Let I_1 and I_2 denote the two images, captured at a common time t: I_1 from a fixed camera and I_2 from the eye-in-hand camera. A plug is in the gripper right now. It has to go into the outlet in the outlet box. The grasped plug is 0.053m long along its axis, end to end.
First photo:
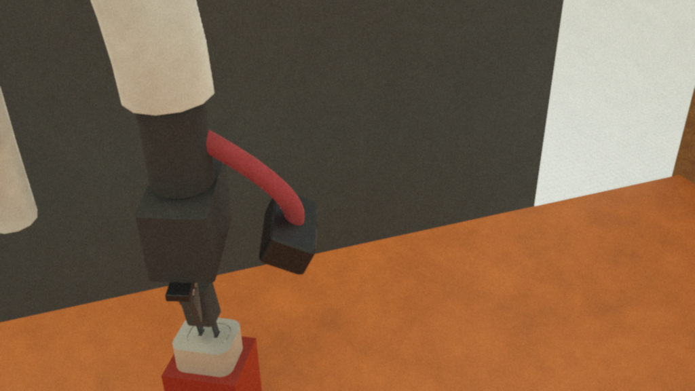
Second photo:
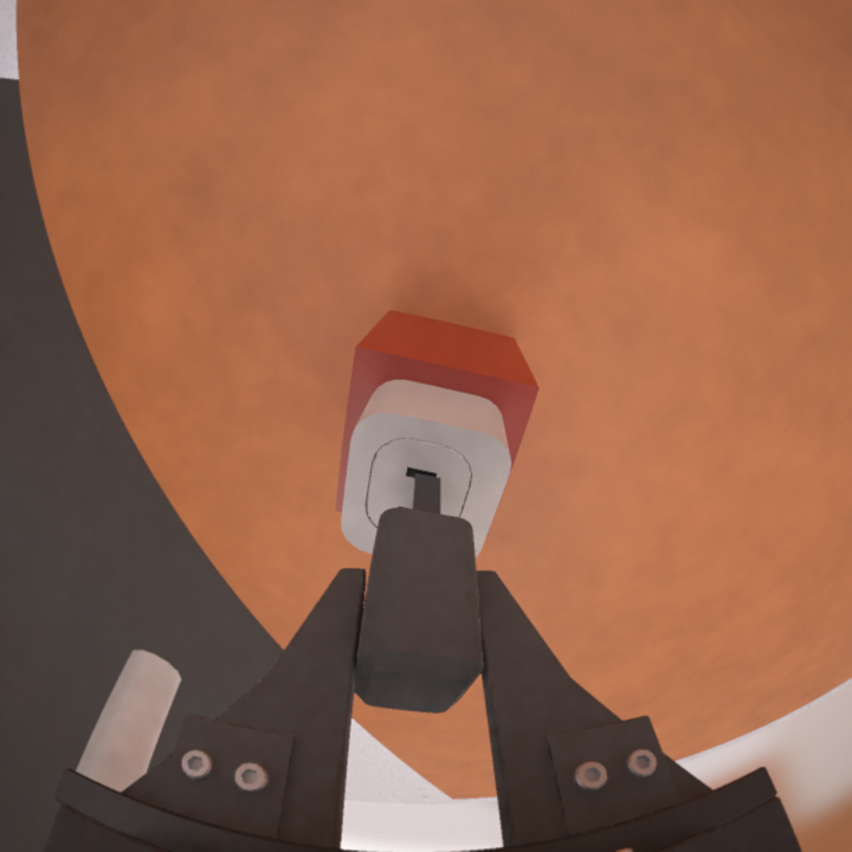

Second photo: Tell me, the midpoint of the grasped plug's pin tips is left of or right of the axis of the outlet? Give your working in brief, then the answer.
Leading end at (422,495), outlet at (416,494)
Gap along the axis ≈ 1.1 mm
Pushed straight in, it lands at (422,493)
Its miss has a component of 5.9 px right
Scale that way ≈ 3.86 px/mm
Offset = 5.9 / 3.86 = 1.5 mm
Answer: right

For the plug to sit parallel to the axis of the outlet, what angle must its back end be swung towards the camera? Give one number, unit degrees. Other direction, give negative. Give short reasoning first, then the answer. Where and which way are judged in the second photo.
Leading end at (422,495)
50 mm back along its center line: (413,678)
If it were straight, that would be at (396,665)
The difference has a component of 12.0 px away from the camera
At about 2.78 px/mm, that's 12.0 / 2.78 = 4.3 mm
Its back end leans asin(4.3 / 50) = 5° that way, so its leading end points towards the camera
Answer: 5

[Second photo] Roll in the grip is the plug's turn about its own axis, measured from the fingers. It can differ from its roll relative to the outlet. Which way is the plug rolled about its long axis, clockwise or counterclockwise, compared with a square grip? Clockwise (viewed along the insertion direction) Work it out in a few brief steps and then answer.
Across its leading end, its midline runs from (410,493) to (434,497)
Square in the fingers, that would run from (410,495) to (434,496)
So it's rolled about 9° clockwise
Answer: clockwise

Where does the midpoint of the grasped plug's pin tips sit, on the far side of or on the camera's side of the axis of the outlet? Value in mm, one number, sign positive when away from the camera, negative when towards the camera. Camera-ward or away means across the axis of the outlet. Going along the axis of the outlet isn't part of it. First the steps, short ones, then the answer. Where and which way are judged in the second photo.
The second photo: leading end at (422,495), outlet at (416,494)
The first photo: leading end at (209,333), outlet at (209,333)
Let g be the gap along the axis, d the offset away from the second photo's camera, and s the offset to the right in the second photo
s ≈ 1.5 mm
In the second photo it looks 0.1 mm out along the axis: 0.58 g + 0.81 d - 0.01 s = 0.1
In the first photo it looks 0.0 mm across the axis (right is positive): -0.92 d - 0.39 s = 0.0
Solving: g = 1.1 mm, d = -0.6 mm
Answer: -0.6

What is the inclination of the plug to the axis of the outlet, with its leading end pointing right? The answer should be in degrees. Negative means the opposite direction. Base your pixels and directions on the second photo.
-4

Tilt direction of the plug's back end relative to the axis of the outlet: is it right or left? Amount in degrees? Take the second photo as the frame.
right, 4°
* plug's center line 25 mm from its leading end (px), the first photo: (202,310)
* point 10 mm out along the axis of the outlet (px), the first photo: (207,323)
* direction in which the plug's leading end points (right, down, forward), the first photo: [0.11, 0.83, 0.55]
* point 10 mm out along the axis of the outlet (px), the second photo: (412,518)
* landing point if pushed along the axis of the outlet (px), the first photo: (209,334)

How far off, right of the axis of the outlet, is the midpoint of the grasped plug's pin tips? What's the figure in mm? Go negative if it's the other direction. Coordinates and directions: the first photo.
0.0
